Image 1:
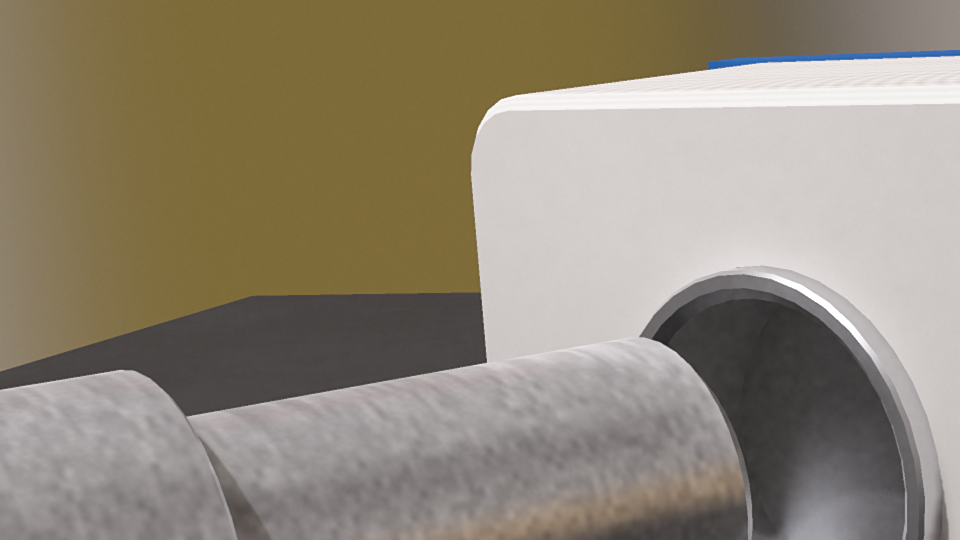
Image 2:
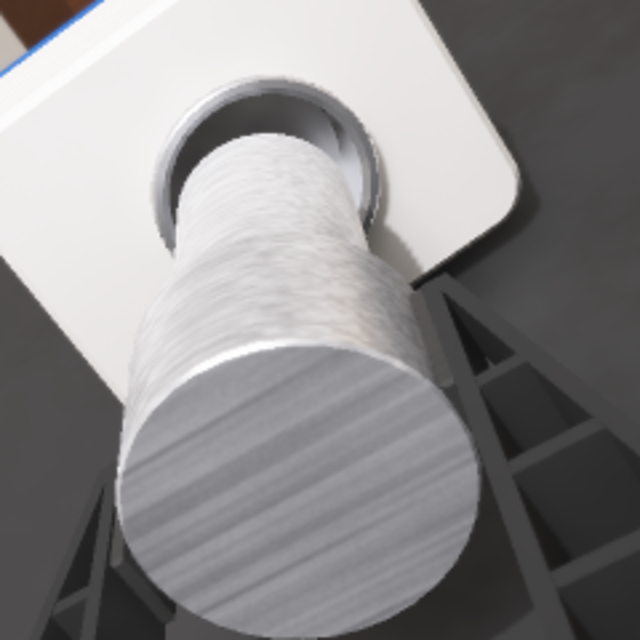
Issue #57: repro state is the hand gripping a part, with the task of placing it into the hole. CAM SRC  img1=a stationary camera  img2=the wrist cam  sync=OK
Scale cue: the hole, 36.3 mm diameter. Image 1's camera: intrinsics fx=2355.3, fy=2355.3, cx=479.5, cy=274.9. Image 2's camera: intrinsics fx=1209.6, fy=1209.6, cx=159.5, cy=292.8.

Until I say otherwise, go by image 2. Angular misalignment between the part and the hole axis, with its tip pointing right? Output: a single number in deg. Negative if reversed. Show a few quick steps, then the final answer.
Tip at (265, 214)
50 mm back along its center line: (281, 351)
If it were straight, that would be at (339, 314)
The difference has a component of 54.8 px left
At about 7.09 px/mm, that's 54.8 / 7.09 = 7.7 mm
Its back end leans asin(7.7 / 50) = 9° that way, so its tip points right
Answer: 9
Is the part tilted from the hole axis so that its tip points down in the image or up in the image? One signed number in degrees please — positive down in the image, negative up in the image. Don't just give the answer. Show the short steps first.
Tip at (265, 214)
50 mm back along its center line: (281, 351)
If it were straight, that would be at (339, 314)
The difference has a component of 36.6 px down in the image
At about 6.73 px/mm, that's 36.6 / 6.73 = 5.4 mm
Its back end leans asin(5.4 / 50) = 6° that way, so its tip points up in the image
Answer: -6
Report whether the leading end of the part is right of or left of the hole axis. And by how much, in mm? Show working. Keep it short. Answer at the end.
Tip at (265, 214), hole at (268, 193)
Gap along the axis ≈ 9.9 mm
Pushed straight in, it lands at (254, 199)
Its miss has a component of 13.4 px left
Scale that way ≈ 5.36 px/mm
Offset = 13.4 / 5.36 = 2.5 mm
Answer: Left, 2.5 mm
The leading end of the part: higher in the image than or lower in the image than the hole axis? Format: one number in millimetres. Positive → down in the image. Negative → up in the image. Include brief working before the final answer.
Tip at (265, 214), hole at (268, 193)
Gap along the axis ≈ 9.9 mm
Pushed straight in, it lands at (254, 199)
Its miss has a component of 5.3 px down in the image
Scale that way ≈ 5.27 px/mm
Offset = 5.3 / 5.27 = 1.0 mm
Answer: 1.0
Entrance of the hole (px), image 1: (758, 474)
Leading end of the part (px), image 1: (672, 485)
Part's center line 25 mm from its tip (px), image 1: (458, 532)
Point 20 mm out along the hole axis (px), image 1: (619, 515)
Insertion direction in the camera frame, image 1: [0.75, -0.15, 0.64]
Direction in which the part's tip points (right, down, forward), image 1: [0.86, -0.14, 0.49]
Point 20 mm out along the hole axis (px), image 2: (292, 224)
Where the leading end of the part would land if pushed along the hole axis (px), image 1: (739, 465)
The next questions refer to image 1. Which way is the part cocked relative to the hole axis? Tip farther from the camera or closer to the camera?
Closer
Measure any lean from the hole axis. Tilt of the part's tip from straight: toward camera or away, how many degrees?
Toward, 10°
